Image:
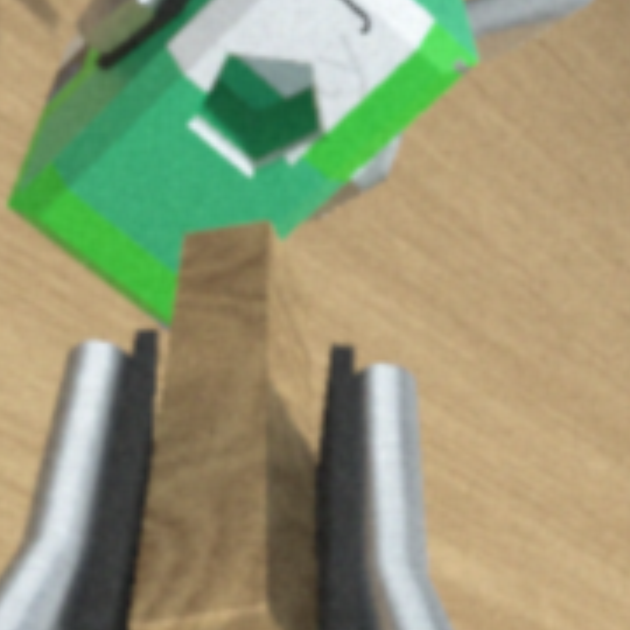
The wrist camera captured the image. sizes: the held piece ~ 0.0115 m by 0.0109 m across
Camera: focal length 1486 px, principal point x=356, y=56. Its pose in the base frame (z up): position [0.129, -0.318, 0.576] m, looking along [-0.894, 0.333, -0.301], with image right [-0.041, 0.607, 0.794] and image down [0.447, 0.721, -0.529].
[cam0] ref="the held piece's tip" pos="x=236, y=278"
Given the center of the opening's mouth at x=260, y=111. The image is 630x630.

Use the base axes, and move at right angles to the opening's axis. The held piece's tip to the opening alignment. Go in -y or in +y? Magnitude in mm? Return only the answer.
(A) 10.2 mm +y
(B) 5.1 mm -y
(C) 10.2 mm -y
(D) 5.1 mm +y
B
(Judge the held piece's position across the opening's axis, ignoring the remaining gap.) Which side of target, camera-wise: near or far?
Far.
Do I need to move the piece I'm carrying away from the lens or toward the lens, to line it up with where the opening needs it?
I need to move it toward the lens.
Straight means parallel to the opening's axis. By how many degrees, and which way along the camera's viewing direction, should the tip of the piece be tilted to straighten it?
6° toward the camera
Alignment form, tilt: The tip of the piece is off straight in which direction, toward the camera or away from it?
The tip is off straight by 6° away from the camera.
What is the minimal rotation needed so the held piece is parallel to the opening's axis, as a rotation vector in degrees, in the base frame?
[0, 5, 4]
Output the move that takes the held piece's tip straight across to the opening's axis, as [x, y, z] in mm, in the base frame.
[-0.5, -5.1, 6.1]
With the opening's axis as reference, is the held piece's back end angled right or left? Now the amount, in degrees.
Right, 1°
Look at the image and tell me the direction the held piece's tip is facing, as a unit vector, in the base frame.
[-0.98, 0.06, -0.17]
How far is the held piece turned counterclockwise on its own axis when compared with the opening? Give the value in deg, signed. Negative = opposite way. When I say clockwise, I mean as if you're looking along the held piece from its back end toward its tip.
17
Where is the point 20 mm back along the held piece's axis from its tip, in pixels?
x=229, y=404
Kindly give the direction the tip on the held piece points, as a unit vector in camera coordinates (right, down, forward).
[-0.05, -0.31, 0.95]
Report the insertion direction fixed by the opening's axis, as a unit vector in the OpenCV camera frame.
[-0.03, -0.40, 0.92]
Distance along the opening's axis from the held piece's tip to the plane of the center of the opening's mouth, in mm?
16.0 mm
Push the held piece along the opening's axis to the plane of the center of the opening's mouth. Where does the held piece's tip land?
x=244, y=186
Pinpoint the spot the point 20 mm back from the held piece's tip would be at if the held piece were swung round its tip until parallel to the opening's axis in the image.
x=223, y=428
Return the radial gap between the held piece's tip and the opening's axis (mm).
8.0 mm
